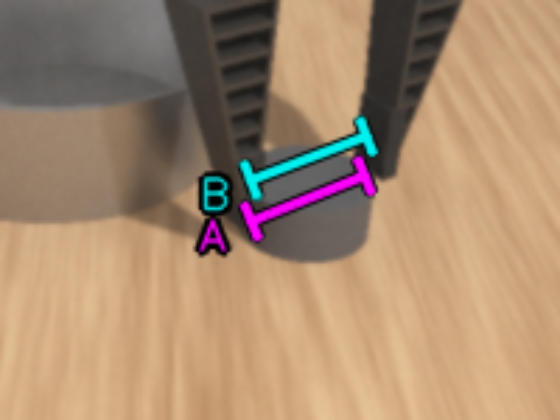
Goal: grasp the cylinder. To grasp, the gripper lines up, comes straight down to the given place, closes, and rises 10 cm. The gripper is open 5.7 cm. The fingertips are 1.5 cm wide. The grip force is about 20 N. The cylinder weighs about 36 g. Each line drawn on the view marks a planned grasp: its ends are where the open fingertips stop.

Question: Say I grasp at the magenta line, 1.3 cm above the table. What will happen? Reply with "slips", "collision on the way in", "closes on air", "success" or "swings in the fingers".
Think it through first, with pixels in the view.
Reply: Open fingertips: (251, 221) and (364, 175)
Way in: clear.
The fingers overlap it by 0.9 cm from their tips.
Width at the pads: 4.8 cm
Once gripped, the pads press on it head-on.
Weight: about 36 g
Center of mass: (305, 202), 0.1 cm horizontally from the middle of where it's gripped
The pads can hold that.
Answer: success
